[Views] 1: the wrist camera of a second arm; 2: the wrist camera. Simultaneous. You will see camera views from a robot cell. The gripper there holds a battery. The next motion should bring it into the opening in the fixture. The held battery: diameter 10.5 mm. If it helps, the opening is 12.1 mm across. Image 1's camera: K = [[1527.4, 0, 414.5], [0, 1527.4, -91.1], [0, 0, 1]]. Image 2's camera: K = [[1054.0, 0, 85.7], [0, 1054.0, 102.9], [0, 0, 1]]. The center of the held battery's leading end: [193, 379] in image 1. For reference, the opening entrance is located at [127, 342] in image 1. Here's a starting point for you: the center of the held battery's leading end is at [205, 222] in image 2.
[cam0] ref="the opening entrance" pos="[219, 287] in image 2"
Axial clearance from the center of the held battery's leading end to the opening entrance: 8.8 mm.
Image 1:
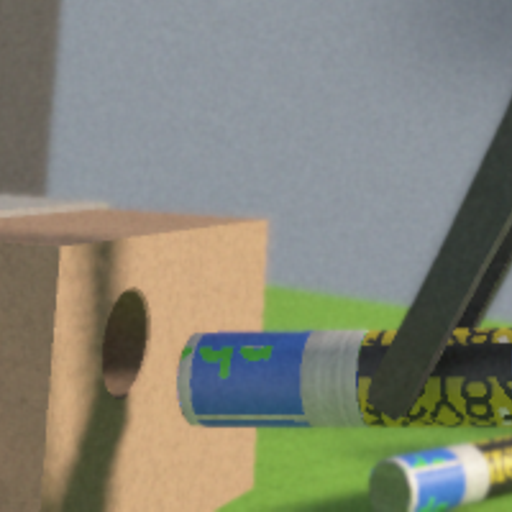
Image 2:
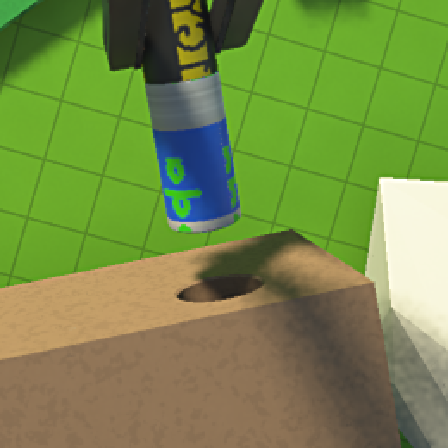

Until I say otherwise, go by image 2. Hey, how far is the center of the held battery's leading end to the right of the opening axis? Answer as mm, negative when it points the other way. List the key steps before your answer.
Tip at [205, 222], opening at [219, 287]
Gap along the axis ≈ 8.8 mm
Pushed straight in, it lands at [215, 281]
Its miss has a component of 2.5 px to the left
Scale that way ≈ 7.04 px/mm
Offset = 2.5 / 7.04 = 0.4 mm
Final answer: -0.4
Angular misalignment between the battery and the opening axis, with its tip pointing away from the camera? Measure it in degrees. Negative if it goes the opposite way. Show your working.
If it were straight, the battery would be seen about 78° from end-on
It's seen about 73° from end-on
Its back end leans 78 - 73 = 5° nearer to the camera, so its tip points further from the camera
Final answer: +5
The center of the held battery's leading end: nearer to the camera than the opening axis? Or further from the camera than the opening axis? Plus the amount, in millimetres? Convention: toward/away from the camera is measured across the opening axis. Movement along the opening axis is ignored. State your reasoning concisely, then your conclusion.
Image 2: tip at [205, 222], opening at [219, 287]
Image 1: tip at [193, 379], opening at [127, 342]
Let g be the gap along the axis, d the offset away from image 2's camera, and s the offset to the right in image 2
s ≈ -0.4 mm
In image 2 it looks 9.4 mm out along the axis: 0.96 g + 0.27 d = 9.4
In image 1 it looks 3.3 mm across the axis (down is positive): 1.0 d - 0.01 s = 3.3
Solving: g = 8.9 mm, d = 3.3 mm
Final answer: 3.3 mm further
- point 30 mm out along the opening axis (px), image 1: [369, 365]
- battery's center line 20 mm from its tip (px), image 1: [357, 378]
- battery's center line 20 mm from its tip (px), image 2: [183, 86]
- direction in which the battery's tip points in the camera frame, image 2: [0.18, 0.97, 0.17]
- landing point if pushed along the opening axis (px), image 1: [124, 372]
